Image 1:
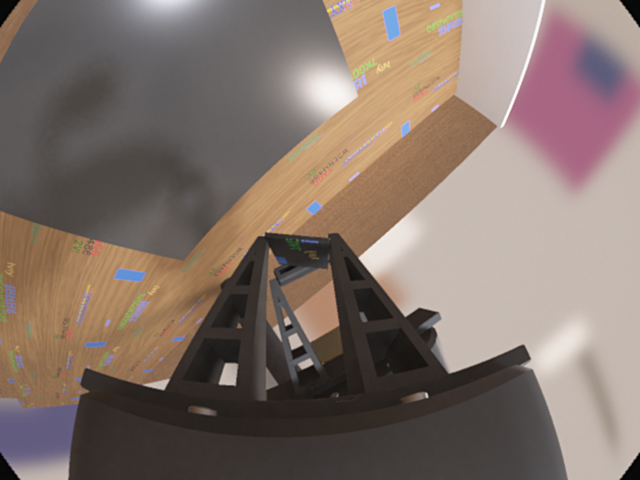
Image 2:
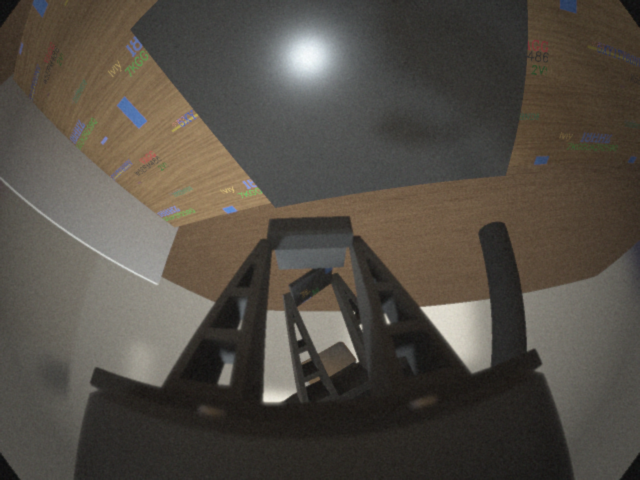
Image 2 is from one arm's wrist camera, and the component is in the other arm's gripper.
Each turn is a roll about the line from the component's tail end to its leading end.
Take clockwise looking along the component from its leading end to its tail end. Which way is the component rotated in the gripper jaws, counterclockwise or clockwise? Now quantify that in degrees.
Counterclockwise, 10°
